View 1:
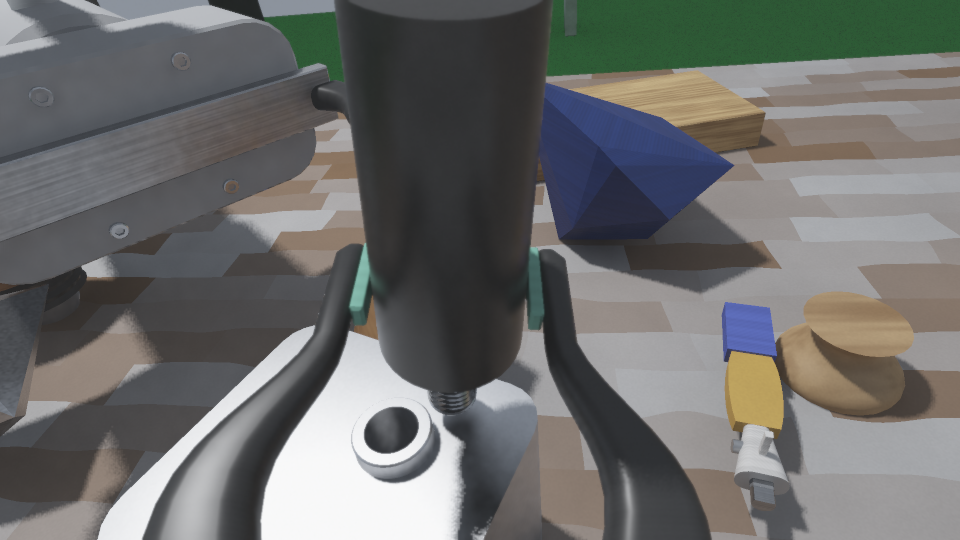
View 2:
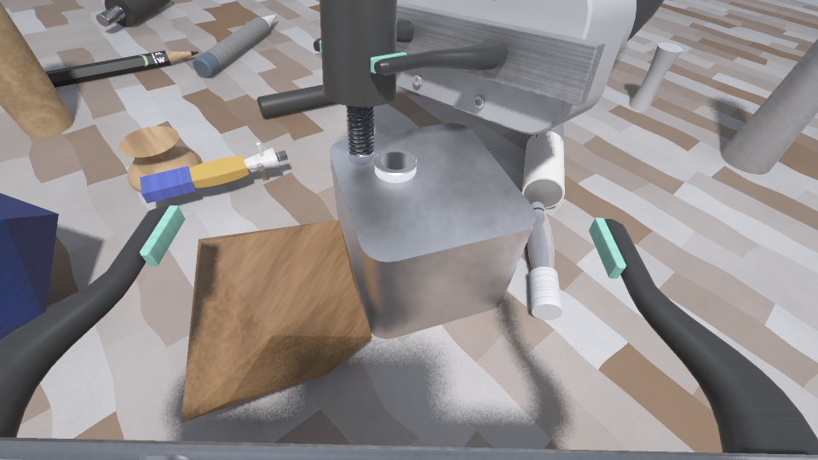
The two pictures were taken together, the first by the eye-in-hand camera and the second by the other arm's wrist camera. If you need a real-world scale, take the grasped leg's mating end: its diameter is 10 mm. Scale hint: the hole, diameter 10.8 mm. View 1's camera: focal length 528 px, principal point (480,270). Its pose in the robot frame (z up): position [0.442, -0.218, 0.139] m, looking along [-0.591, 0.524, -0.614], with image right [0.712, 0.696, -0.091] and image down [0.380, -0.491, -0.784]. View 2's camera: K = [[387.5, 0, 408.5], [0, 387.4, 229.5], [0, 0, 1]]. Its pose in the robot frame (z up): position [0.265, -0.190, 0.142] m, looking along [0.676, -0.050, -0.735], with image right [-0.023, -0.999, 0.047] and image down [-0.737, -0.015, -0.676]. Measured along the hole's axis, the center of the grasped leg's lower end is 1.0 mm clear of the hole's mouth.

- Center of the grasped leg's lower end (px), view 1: (452,394)
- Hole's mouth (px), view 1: (391,429)
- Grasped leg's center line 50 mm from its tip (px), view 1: (448,197)
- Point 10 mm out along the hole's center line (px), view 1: (380,396)
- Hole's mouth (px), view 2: (395,160)
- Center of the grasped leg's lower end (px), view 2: (360,151)
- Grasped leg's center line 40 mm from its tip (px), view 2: (359,33)
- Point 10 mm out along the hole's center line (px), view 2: (396,137)
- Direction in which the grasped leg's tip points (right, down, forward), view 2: [-0.06, 0.80, 0.60]
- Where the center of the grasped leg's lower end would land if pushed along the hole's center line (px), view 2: (361,153)
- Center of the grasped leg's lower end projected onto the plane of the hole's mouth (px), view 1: (452,397)

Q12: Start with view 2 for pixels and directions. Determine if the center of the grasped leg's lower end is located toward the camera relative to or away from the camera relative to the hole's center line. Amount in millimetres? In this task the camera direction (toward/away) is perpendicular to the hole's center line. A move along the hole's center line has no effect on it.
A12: Away, 4.1 mm

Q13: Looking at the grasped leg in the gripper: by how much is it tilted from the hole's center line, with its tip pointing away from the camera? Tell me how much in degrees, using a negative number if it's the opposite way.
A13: -10

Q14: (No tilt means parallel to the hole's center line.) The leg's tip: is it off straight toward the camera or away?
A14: Toward, by 10°.

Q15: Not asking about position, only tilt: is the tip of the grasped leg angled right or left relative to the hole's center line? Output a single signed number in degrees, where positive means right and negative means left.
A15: -1

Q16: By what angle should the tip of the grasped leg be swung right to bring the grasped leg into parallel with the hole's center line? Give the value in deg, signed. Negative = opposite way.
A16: +1

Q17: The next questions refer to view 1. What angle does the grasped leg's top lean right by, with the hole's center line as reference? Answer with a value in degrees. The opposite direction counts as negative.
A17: +4
